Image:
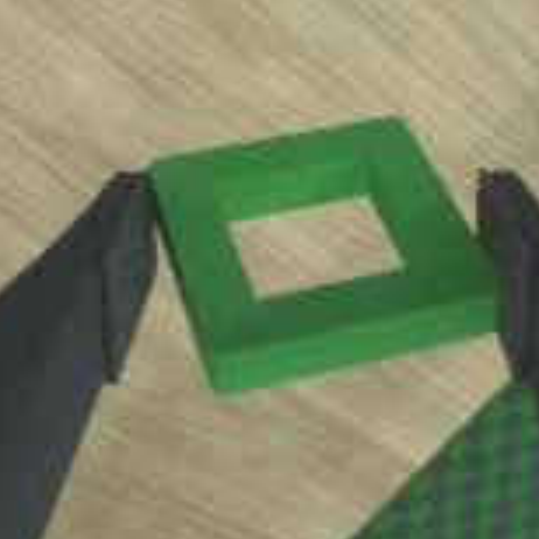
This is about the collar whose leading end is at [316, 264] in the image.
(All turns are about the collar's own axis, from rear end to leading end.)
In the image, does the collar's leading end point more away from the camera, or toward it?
away
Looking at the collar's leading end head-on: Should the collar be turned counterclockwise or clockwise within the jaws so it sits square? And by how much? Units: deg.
18° counterclockwise
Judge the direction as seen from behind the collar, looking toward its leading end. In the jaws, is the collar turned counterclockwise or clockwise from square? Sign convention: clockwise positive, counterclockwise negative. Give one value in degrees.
-18
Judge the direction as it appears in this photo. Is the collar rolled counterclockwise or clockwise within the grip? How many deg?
18° counterclockwise
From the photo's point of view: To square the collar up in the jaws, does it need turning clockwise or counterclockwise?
clockwise
